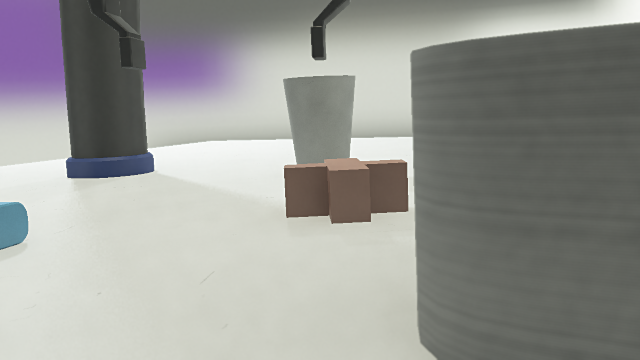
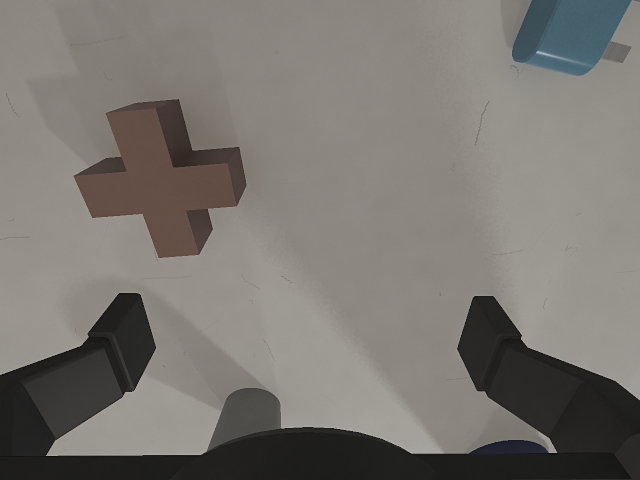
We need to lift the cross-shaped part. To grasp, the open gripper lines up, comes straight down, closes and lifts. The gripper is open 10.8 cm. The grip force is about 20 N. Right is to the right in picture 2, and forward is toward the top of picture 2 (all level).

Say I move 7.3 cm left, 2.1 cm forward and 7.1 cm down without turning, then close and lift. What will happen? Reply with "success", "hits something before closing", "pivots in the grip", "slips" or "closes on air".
success

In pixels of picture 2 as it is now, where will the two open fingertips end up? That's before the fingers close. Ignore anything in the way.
(47, 189) and (271, 192)

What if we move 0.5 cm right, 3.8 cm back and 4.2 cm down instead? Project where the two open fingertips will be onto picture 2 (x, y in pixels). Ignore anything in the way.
(213, 319) and (427, 320)

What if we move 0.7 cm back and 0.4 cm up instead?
(150, 344) and (463, 346)

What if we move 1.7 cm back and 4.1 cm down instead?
(194, 287) and (423, 288)

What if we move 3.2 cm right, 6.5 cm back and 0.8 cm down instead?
(262, 417) and (497, 416)

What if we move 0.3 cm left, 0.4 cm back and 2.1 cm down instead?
(166, 291) and (434, 293)

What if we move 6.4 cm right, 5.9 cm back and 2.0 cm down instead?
(331, 384) and (553, 384)
